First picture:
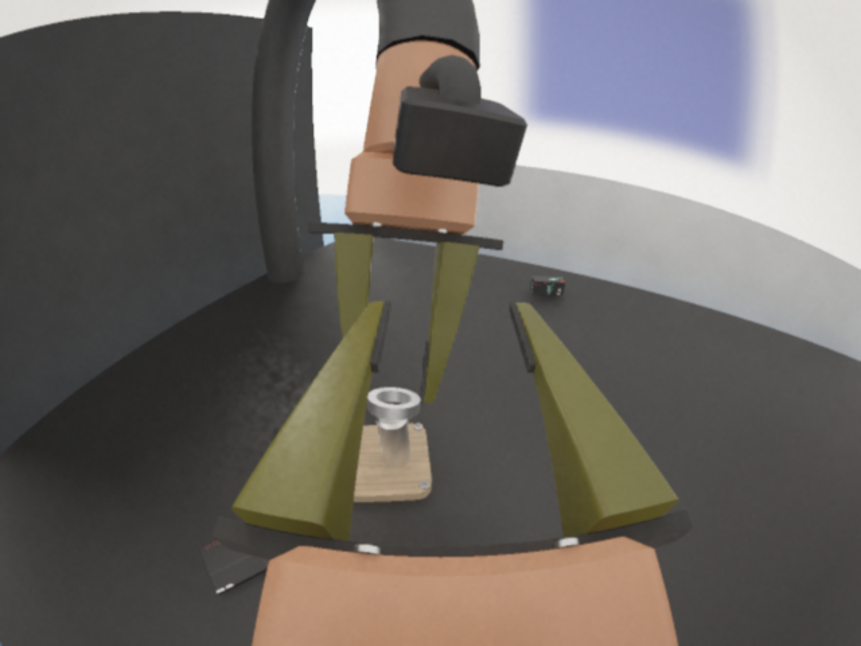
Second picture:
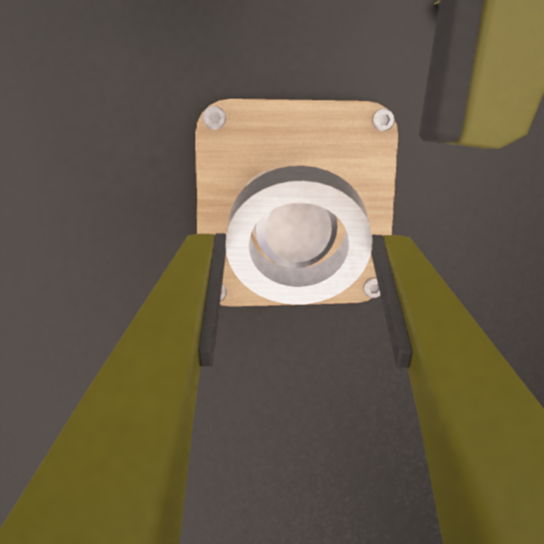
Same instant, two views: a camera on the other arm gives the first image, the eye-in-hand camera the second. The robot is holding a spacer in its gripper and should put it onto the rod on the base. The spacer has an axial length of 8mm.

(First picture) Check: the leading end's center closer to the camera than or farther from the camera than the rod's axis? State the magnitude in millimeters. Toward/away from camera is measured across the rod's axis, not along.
1.8 mm closer

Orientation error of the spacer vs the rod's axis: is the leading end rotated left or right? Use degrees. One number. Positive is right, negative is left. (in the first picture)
-9

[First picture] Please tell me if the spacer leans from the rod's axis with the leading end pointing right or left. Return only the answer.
left

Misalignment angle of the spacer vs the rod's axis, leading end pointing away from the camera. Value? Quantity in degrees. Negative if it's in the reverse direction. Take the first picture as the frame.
-20

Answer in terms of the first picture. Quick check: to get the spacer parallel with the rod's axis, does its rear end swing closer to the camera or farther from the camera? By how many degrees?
20° closer

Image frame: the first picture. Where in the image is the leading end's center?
(393, 408)

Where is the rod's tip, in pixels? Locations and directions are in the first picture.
(391, 415)

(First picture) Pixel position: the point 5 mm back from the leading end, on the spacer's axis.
(393, 401)

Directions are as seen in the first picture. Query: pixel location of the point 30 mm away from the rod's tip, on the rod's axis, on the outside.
(387, 379)

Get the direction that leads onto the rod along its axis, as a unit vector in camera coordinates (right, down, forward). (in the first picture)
[-0.01, 0.86, 0.52]

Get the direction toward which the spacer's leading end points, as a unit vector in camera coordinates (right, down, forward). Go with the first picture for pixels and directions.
[-0.10, 0.98, 0.17]

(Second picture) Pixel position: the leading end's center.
(297, 228)

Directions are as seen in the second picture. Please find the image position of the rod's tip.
(298, 229)

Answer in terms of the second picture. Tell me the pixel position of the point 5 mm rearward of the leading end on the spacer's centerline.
(298, 240)

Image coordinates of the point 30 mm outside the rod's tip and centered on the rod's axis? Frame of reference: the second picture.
(325, 258)

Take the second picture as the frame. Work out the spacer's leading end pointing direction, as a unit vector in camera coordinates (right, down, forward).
[0.00, -0.58, 0.82]

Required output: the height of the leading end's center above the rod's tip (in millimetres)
7.8

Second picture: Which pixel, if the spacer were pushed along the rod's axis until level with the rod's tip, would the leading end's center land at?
(292, 222)

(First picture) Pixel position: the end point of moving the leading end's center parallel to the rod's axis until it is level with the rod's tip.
(394, 417)

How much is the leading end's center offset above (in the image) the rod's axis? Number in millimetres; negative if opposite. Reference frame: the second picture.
1.7

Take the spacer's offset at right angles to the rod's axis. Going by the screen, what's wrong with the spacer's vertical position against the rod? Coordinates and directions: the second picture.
It's high
